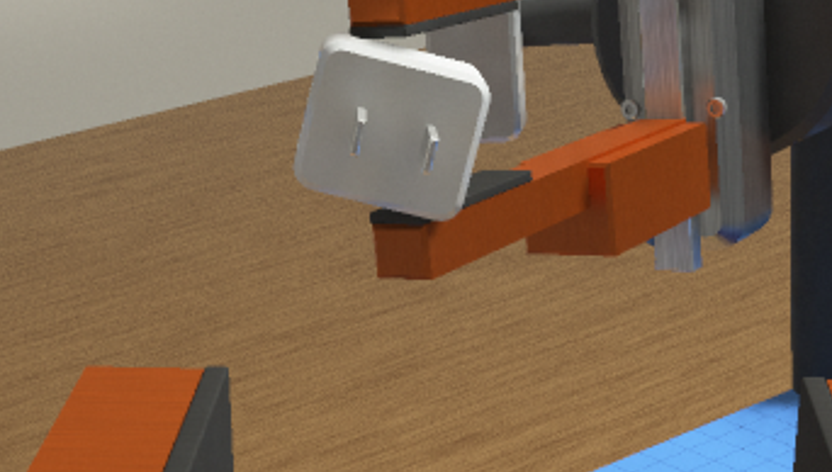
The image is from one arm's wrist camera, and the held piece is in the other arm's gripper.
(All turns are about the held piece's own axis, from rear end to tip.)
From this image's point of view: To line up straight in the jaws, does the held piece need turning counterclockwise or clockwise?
Counterclockwise

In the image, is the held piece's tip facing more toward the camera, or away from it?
Toward
